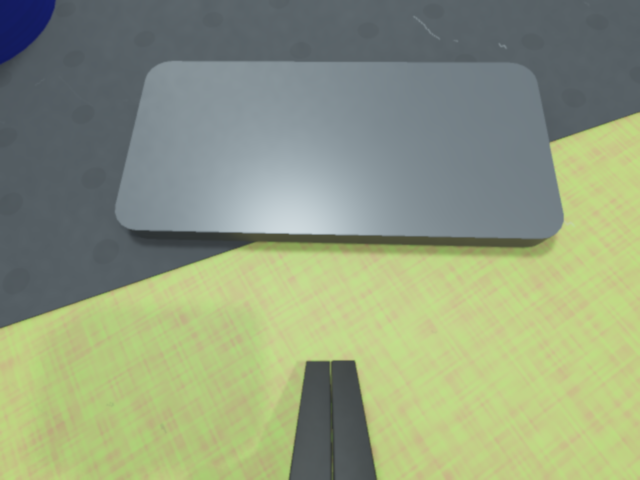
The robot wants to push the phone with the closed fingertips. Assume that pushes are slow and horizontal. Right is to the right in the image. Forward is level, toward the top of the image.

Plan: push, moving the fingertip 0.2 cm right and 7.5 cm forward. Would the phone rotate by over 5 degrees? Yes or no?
No

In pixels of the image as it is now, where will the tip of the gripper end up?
[335, 160]

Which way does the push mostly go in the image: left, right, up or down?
up

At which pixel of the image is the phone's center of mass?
[336, 147]
